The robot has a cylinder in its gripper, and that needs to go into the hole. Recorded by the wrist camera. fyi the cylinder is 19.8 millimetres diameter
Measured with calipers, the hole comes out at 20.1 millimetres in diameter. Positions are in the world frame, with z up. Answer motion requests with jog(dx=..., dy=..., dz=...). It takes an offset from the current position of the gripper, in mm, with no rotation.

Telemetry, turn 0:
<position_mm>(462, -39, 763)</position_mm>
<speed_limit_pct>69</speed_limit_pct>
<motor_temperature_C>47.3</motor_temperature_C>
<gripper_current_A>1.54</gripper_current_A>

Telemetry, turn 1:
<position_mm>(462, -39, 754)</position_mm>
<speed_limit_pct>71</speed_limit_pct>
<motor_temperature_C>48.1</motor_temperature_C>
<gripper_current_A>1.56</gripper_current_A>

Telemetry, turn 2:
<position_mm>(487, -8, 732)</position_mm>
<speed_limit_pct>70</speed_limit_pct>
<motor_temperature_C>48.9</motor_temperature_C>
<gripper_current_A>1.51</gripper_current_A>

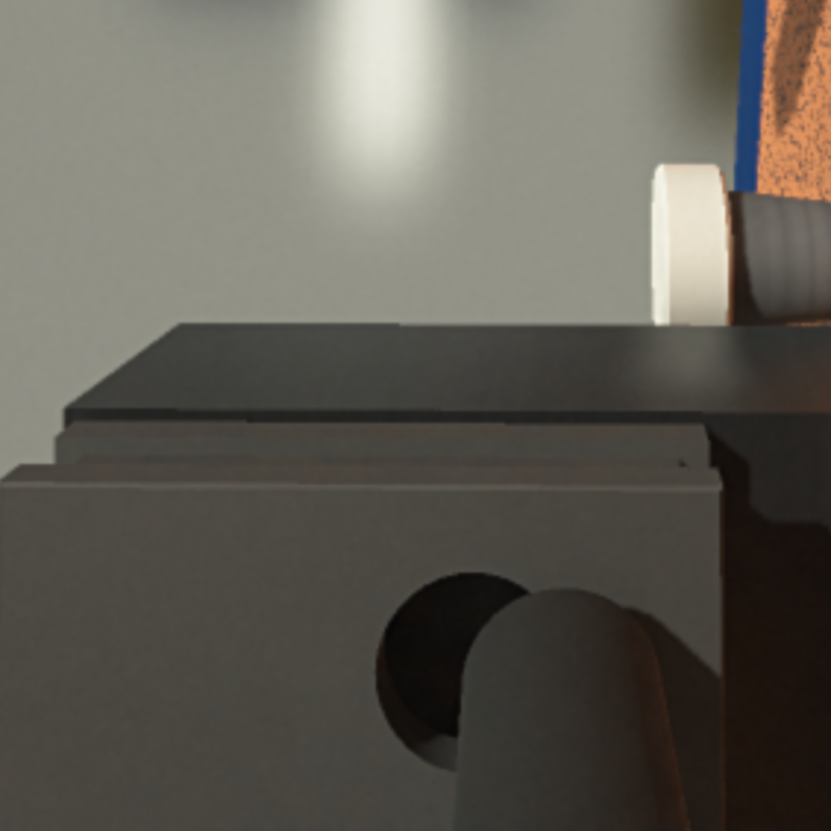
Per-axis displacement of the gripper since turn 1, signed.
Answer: (25, 31, -22)
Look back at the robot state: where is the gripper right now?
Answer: (487, -8, 732)
